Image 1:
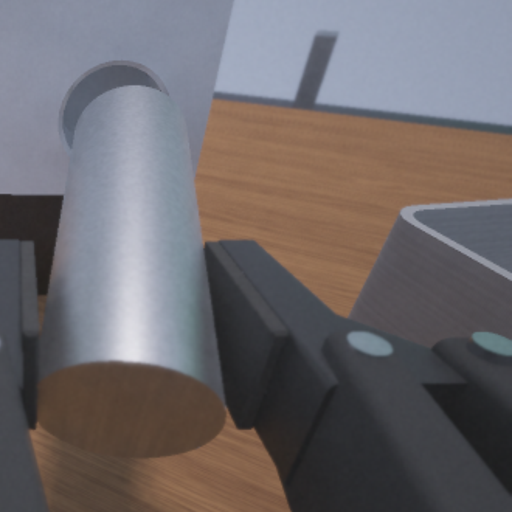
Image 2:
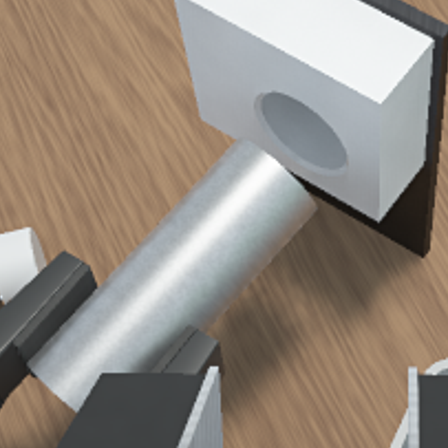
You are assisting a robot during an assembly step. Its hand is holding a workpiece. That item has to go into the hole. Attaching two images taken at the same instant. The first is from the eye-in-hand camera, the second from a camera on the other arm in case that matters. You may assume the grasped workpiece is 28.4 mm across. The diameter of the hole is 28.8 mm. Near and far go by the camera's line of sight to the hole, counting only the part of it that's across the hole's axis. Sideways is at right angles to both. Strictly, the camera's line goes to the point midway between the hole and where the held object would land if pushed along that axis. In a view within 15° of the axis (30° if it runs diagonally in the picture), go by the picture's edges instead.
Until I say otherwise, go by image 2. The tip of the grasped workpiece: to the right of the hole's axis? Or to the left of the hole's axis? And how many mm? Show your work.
Tip at [277, 174], hole at [300, 135]
Gap along the axis ≈ 13.5 mm
Pushed straight in, it lands at [306, 140]
Its miss has a component of 7.9 px right
Scale that way ≈ 3.69 px/mm
Offset = 7.9 / 3.69 = 2.1 mm
Final answer: 2.1 mm right
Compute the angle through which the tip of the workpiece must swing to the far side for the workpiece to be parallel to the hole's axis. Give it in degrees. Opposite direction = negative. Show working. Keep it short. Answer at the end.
If it were straight, the workpiece would be seen about 66° from end-on
It's seen about 81° from end-on
Its back end leans 81 - 66 = 15° to the far side, so its tip points to the near side
Final answer: 15
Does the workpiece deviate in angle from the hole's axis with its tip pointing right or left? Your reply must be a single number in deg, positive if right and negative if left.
2
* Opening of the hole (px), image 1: [114, 121]
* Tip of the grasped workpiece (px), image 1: [128, 139]
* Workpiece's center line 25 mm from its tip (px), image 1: [127, 197]
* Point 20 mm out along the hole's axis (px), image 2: [257, 186]
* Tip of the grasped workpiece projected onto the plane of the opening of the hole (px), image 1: [121, 124]
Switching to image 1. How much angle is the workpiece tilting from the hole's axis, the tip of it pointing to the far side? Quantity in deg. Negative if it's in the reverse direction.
-6
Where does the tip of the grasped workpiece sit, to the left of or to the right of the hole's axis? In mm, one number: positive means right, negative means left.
1.3
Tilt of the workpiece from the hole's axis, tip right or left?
Right
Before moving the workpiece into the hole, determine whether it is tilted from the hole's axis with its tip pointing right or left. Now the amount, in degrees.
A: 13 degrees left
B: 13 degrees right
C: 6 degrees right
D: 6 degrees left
B
